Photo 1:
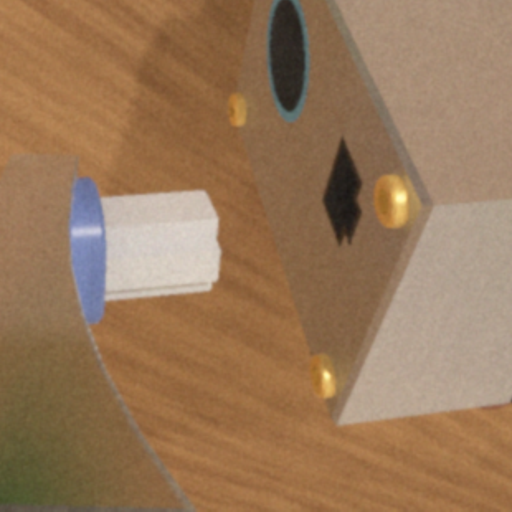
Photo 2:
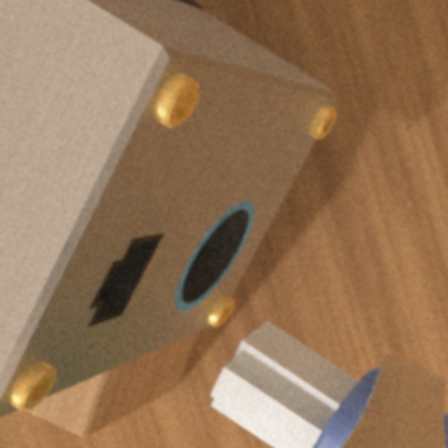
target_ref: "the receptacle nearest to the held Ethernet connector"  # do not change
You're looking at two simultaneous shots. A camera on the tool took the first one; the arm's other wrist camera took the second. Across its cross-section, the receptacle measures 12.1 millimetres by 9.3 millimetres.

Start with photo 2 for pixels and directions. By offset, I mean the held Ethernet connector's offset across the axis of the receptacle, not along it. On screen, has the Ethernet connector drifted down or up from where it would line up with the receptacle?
Down

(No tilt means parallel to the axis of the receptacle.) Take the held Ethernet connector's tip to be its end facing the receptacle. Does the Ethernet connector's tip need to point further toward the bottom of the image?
Yes

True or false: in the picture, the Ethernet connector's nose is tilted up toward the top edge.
True

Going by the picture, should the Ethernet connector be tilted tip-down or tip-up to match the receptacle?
tip-down

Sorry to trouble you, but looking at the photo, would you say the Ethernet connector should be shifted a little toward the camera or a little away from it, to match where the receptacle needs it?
away
